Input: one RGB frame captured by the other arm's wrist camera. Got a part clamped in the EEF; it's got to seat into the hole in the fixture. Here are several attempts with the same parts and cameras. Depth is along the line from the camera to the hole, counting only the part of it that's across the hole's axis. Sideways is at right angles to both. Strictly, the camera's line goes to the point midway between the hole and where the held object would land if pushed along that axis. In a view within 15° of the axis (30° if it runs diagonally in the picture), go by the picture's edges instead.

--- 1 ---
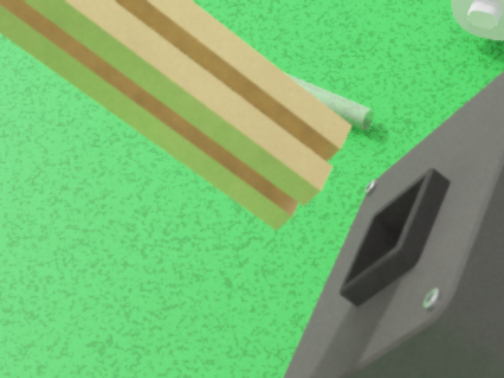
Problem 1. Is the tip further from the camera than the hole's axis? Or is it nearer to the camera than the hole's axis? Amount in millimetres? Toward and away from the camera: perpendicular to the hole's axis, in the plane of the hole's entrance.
Further, 0.5 mm
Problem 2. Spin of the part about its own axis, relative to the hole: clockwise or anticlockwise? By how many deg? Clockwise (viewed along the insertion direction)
0°
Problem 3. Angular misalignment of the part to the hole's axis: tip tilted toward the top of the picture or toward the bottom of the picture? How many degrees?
0°

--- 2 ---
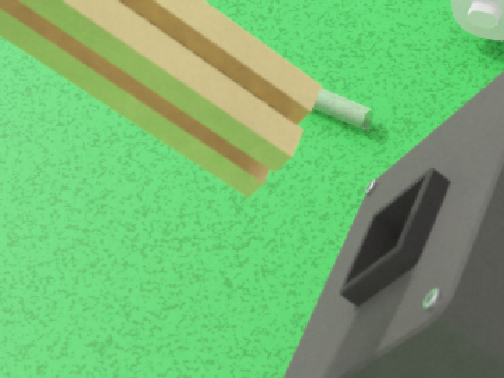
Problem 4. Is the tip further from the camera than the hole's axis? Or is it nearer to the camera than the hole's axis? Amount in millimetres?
Nearer, 5.6 mm
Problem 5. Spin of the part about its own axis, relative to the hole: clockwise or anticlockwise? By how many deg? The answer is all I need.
Clockwise, 2°
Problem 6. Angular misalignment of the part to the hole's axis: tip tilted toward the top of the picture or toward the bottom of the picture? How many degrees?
Up, 3°

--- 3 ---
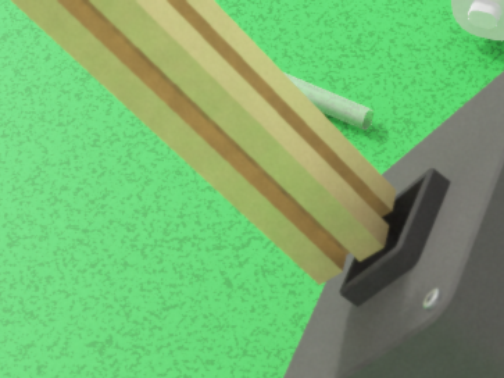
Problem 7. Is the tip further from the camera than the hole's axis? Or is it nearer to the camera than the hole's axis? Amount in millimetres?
Further, 5.5 mm
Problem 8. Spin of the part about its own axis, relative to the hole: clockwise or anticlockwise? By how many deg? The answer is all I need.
Anticlockwise, 13°
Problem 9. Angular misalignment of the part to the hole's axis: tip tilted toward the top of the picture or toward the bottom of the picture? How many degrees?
Down, 8°

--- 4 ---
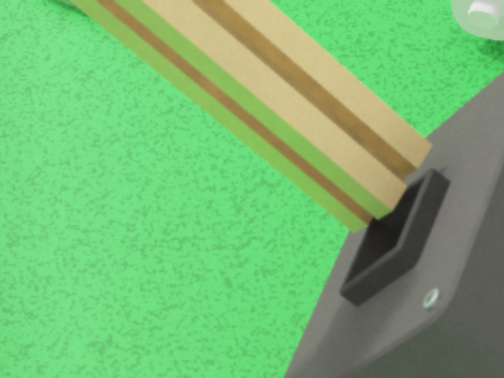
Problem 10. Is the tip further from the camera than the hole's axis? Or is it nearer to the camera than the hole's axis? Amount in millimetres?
Further, 12.9 mm
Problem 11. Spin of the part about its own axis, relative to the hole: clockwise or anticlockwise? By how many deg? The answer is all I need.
Clockwise, 12°
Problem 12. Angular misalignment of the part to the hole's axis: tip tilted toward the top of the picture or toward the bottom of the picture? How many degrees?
Down, 3°

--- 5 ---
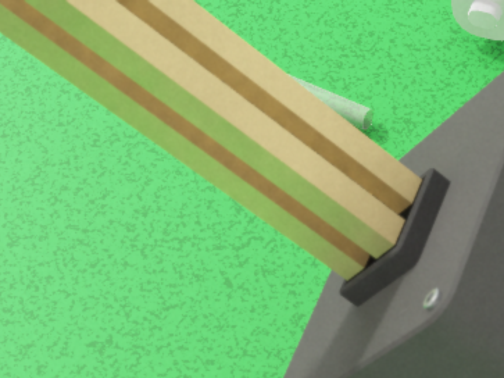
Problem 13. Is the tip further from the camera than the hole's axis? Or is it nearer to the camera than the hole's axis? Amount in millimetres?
0.0 mm
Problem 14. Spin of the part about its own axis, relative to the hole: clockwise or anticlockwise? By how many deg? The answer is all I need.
0°
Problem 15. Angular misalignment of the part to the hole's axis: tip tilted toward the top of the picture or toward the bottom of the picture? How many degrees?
0°

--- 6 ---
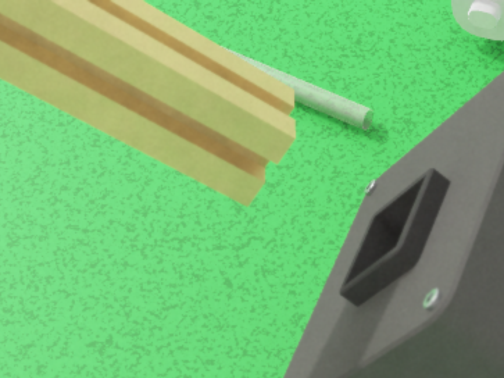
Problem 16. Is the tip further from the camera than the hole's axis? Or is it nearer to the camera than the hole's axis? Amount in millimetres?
Further, 3.9 mm
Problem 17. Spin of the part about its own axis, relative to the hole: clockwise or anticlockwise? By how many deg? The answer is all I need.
Anticlockwise, 23°
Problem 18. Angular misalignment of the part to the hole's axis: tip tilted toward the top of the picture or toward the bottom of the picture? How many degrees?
Up, 8°

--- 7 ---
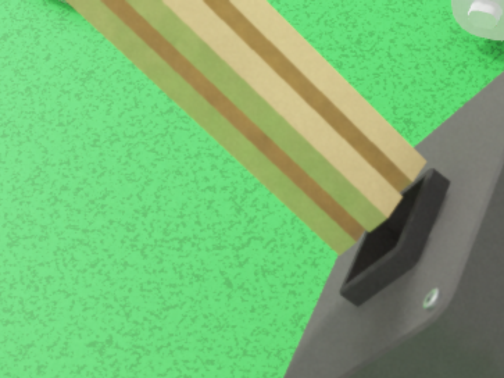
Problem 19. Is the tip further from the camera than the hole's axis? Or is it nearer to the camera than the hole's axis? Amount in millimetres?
Nearer, 4.5 mm
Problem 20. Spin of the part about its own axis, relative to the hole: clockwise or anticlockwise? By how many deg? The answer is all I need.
0°
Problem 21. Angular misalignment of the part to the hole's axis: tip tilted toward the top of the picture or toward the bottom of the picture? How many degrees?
Down, 7°

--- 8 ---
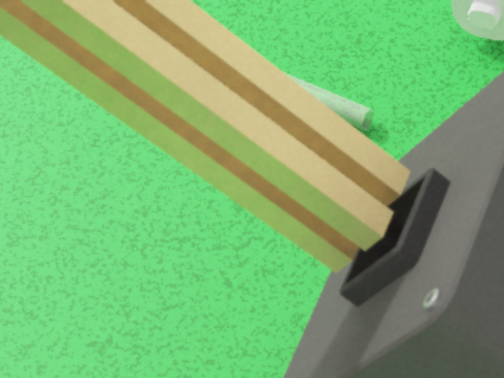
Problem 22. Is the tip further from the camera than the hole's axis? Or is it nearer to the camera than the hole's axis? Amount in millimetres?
Nearer, 0.4 mm
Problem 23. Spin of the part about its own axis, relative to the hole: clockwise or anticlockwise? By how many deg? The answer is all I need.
0°
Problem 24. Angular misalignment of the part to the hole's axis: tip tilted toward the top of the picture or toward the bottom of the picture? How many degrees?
0°
